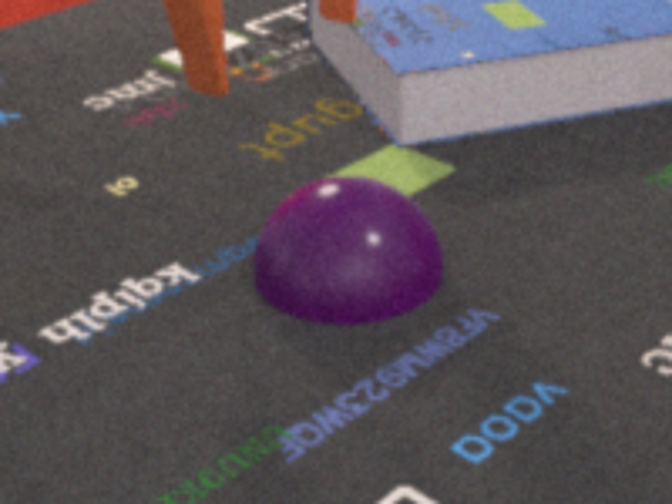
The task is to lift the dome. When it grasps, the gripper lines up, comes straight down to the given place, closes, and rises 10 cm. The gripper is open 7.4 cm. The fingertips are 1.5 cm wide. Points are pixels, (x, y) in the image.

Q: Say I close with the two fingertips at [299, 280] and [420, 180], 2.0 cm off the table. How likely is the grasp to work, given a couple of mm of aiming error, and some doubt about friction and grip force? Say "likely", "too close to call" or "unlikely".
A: unlikely
